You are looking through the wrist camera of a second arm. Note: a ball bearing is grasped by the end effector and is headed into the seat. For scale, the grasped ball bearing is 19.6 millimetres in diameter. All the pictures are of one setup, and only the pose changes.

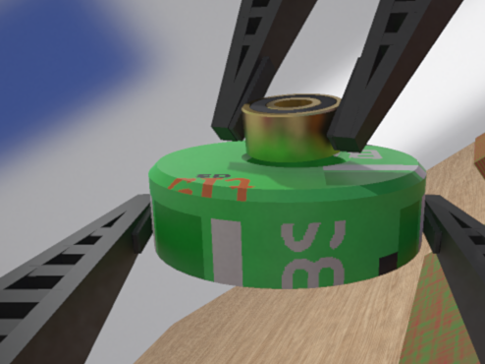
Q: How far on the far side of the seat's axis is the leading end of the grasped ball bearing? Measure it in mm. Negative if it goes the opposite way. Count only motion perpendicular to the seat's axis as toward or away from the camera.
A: -4.5
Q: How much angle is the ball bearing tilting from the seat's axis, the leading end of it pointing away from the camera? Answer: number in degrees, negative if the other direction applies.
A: +6.8
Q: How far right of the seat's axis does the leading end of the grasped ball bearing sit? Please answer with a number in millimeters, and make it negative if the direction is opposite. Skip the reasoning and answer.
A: -0.1
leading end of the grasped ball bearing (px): x=296, y=146
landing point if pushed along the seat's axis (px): x=296, y=160

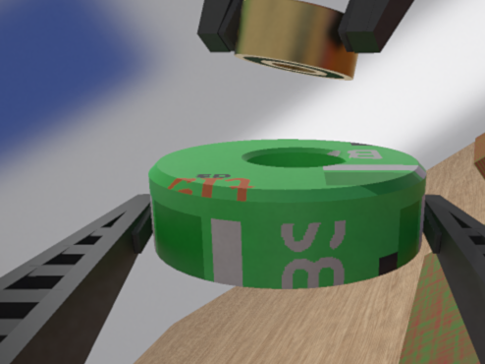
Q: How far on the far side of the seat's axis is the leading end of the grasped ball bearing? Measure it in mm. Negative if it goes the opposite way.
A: -18.4
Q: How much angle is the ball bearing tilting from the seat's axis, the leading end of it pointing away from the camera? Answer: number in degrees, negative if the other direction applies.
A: -6.0
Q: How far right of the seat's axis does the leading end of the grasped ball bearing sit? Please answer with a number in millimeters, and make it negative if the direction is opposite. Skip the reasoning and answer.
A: -0.4
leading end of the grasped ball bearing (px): x=294, y=68
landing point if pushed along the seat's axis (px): x=294, y=176

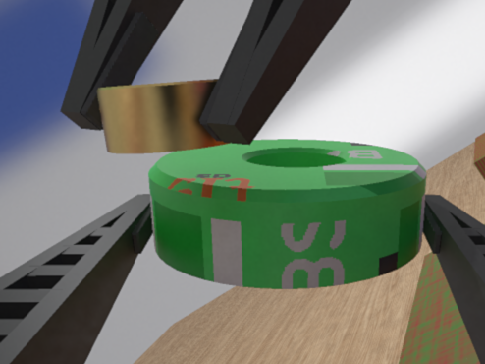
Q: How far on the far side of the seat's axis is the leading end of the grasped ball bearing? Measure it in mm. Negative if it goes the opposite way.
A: -28.8
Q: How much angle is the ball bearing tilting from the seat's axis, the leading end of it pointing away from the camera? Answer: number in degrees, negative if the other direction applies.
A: -2.6
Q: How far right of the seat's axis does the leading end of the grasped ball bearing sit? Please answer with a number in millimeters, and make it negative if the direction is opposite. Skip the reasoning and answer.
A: -19.7
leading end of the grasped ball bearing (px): x=179, y=143
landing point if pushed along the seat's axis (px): x=182, y=194

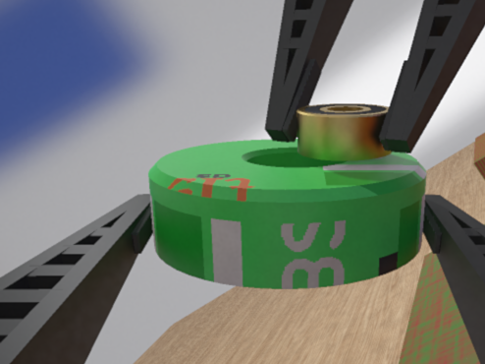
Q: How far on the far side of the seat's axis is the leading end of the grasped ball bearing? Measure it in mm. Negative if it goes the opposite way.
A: +1.5
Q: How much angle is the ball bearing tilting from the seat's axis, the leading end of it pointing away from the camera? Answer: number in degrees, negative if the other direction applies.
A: +2.0
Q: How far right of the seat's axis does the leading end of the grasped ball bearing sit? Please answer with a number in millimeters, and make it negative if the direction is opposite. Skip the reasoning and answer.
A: +9.9
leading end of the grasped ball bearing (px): x=344, y=150
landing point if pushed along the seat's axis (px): x=344, y=155

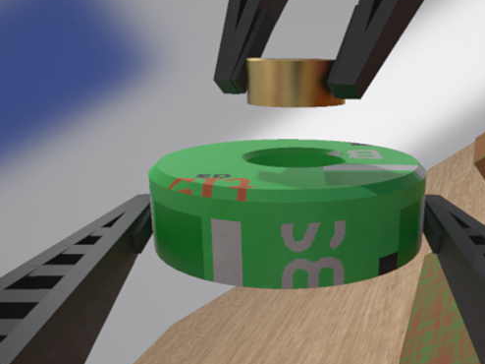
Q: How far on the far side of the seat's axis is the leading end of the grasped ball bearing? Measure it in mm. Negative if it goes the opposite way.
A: 0.0
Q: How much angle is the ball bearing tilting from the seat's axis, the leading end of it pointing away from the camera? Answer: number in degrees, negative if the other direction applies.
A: 0.0
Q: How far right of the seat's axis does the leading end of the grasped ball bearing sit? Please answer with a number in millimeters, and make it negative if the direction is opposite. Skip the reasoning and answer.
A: 0.0
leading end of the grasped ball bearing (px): x=296, y=103
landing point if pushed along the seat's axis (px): x=296, y=156

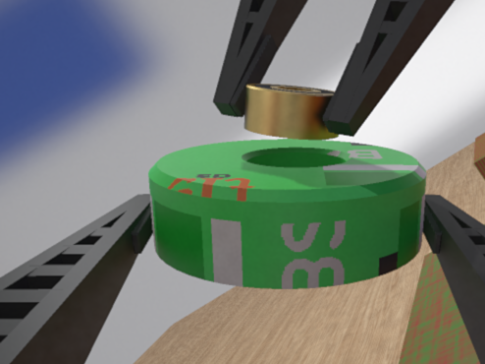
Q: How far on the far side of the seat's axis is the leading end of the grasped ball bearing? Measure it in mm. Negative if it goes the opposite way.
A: +1.6
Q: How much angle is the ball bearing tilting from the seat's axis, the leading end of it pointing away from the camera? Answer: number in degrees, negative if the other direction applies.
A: +0.7
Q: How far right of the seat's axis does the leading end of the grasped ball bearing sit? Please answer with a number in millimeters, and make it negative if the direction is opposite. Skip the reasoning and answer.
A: -1.0
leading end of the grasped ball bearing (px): x=291, y=131
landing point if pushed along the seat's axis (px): x=291, y=155

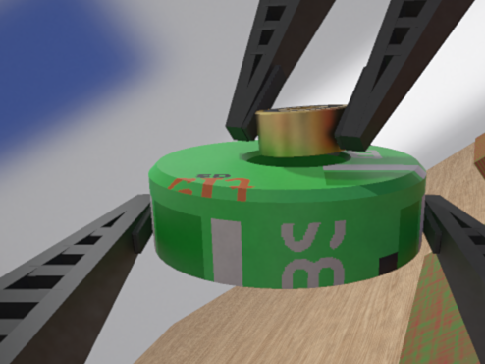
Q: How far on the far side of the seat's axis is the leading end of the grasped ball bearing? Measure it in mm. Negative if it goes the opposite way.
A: +2.6
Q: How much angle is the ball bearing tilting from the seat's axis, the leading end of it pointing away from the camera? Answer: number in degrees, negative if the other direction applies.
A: -2.5
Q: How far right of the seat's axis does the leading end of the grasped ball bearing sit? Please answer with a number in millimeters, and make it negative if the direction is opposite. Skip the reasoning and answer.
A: +1.9
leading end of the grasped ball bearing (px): x=305, y=149
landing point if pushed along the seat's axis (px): x=305, y=154
